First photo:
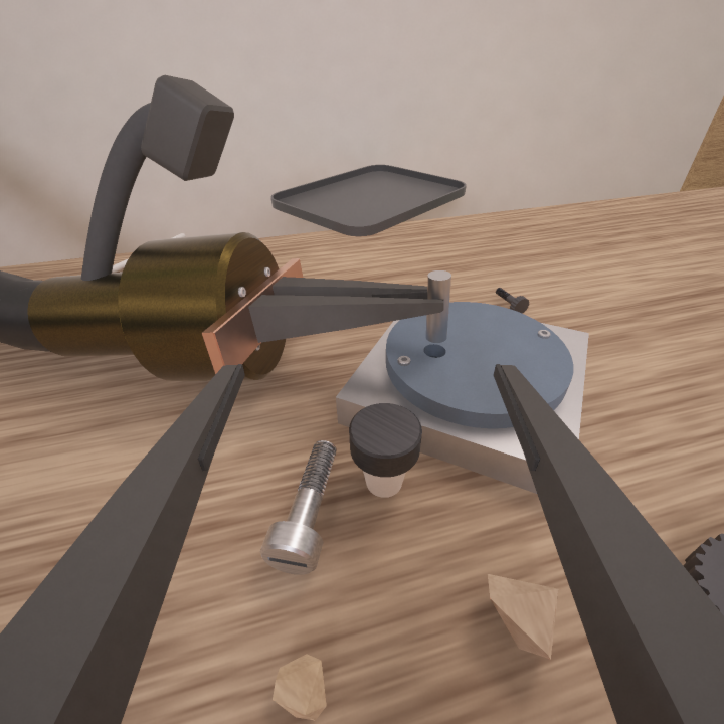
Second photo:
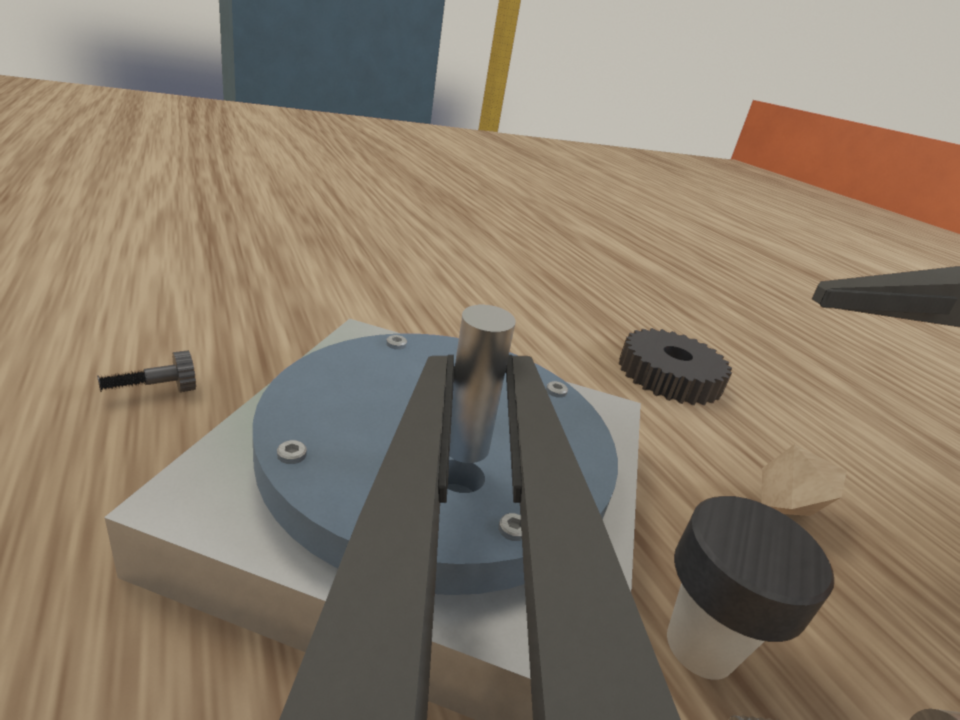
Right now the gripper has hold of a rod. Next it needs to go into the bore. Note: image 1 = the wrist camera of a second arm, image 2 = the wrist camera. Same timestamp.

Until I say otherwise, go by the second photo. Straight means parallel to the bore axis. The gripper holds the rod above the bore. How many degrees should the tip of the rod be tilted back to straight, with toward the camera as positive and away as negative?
+3°
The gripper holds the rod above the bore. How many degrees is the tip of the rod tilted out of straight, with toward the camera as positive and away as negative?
-3°
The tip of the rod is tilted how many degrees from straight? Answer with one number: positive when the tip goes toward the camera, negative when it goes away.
-3°
